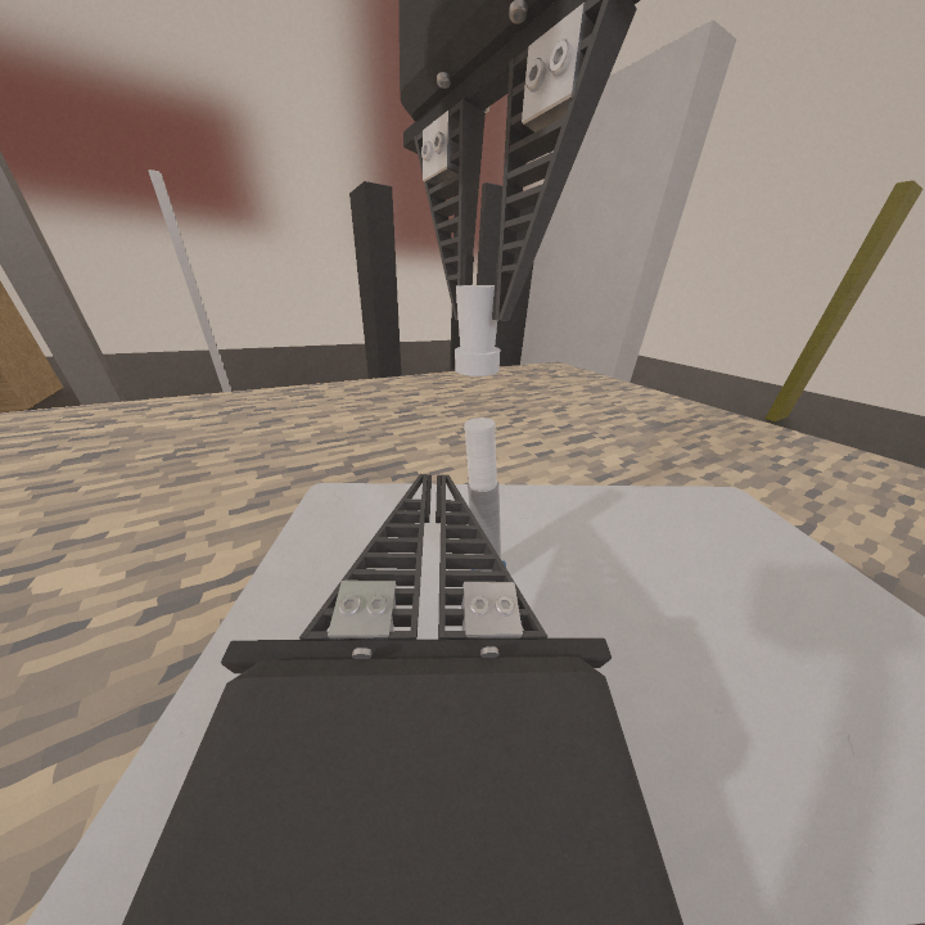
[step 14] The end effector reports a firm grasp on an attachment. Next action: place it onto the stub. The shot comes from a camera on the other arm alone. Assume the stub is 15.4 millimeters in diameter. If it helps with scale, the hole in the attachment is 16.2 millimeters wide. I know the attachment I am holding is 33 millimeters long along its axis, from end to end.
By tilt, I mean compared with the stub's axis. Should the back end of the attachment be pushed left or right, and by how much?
Left, 4°
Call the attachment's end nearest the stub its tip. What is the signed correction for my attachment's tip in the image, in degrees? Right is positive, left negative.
4°
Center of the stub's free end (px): x=479, y=423
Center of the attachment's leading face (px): x=477, y=370
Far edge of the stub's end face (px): x=479, y=417
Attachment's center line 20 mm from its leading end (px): x=477, y=321
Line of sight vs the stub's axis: 68°
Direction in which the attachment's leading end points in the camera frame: [0.01, 0.85, 0.52]
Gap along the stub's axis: 27.0 mm
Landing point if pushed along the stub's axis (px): x=480, y=426
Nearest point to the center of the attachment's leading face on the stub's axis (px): x=476, y=368
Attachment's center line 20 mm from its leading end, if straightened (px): x=474, y=321
